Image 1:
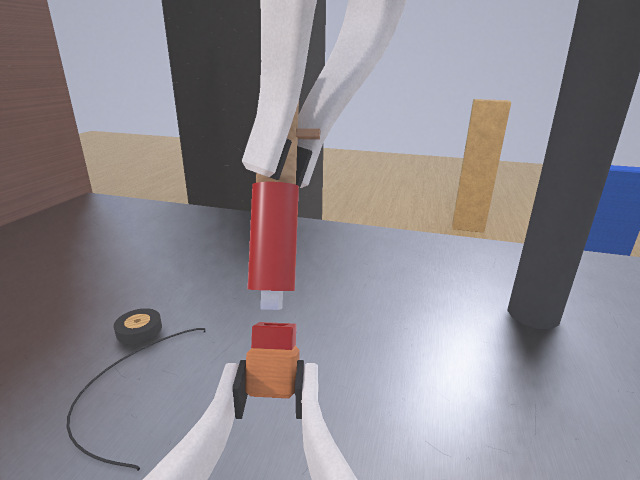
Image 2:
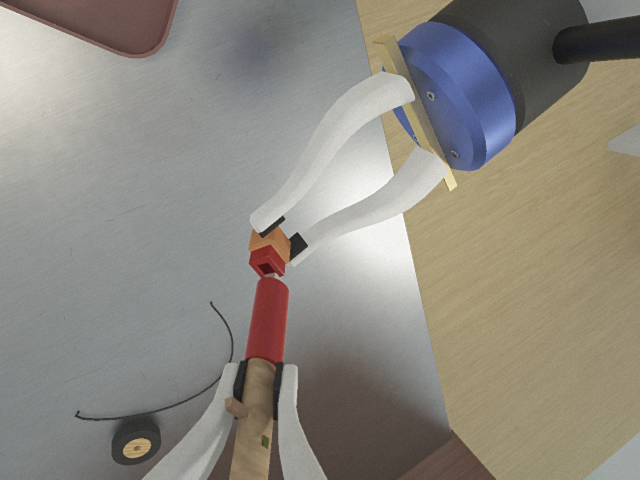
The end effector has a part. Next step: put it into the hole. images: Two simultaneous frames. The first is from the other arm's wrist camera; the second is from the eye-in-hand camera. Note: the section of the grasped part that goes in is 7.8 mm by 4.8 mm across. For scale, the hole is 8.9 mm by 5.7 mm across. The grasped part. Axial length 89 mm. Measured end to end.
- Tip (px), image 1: [270, 309]
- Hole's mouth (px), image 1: [275, 324]
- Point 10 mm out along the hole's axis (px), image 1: [276, 296]
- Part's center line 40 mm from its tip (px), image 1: [275, 196]
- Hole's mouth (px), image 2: [266, 269]
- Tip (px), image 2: [274, 278]
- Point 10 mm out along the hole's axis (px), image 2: [264, 286]
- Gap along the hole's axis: 0.6 cm
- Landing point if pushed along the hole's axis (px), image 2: [275, 268]
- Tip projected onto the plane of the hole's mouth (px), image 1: [269, 325]
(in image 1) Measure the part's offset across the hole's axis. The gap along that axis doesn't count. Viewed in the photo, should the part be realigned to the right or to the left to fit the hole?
Right
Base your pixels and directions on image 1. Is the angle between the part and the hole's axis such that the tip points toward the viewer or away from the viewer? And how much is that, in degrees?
0°
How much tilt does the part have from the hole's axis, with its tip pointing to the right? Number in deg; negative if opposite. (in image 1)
0
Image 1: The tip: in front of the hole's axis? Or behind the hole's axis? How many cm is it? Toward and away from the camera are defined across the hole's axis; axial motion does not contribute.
In front, 0.4 cm
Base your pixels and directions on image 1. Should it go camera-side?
No.
